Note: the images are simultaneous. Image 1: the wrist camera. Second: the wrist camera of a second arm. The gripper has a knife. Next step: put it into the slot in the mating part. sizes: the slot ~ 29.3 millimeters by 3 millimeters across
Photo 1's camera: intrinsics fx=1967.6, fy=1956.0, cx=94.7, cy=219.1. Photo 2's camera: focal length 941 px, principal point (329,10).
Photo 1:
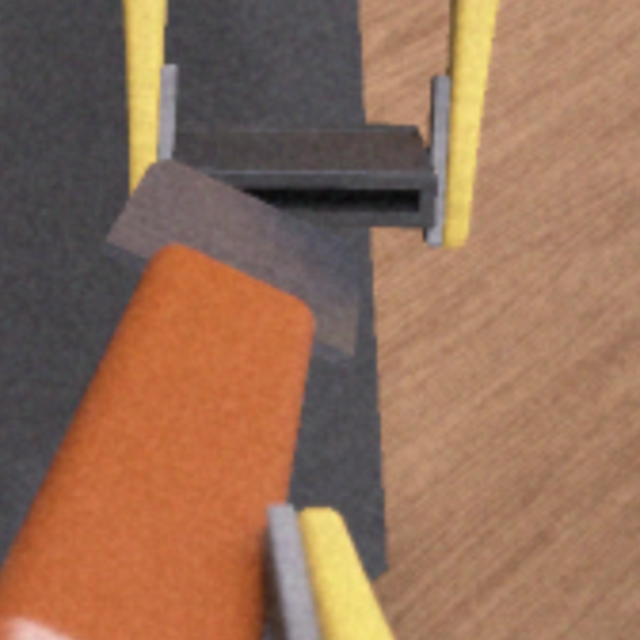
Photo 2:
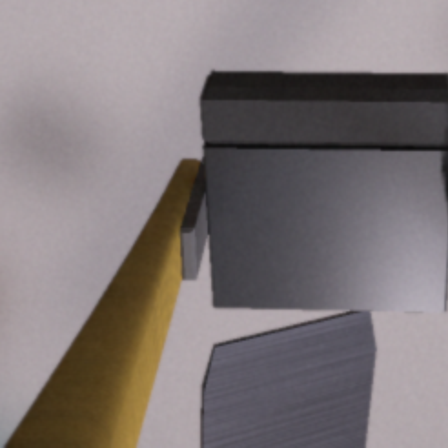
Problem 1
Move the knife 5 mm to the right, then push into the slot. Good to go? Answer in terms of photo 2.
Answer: No. Tilt the knife's tail end 4° to the right, pivoting on its tip. Roll it 24° anticlockwise, as seen from its tail end. Then make that move, and slide it straight in.
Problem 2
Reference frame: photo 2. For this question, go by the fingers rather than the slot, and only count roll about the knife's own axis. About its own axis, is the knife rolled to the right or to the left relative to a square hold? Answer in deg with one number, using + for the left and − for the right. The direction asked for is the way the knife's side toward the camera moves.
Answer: -24
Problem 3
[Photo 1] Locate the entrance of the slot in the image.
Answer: (301,199)
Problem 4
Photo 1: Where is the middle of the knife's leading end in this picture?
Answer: (258,202)
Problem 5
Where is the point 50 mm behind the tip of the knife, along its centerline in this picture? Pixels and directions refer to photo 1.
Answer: (219,325)
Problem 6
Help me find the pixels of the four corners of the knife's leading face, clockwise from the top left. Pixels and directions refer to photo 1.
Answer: (171,158), (348,241), (345,247), (168,164)
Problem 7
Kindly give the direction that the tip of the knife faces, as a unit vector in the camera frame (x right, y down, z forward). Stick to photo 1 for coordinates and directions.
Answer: [0.16, -0.25, 0.96]
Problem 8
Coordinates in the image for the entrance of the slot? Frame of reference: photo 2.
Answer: (330,295)
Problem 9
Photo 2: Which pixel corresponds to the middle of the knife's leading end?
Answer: (294,326)
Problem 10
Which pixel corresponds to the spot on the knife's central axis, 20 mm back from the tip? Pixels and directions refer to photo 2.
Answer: (288,425)
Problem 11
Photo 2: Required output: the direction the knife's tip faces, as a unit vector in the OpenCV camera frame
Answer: [0.06, -0.91, -0.41]
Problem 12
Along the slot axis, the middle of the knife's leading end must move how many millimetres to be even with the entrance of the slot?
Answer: 5 mm
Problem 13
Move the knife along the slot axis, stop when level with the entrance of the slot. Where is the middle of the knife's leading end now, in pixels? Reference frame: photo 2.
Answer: (293,297)
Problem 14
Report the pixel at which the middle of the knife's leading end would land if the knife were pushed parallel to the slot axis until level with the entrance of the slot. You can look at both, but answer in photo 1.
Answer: (258,193)
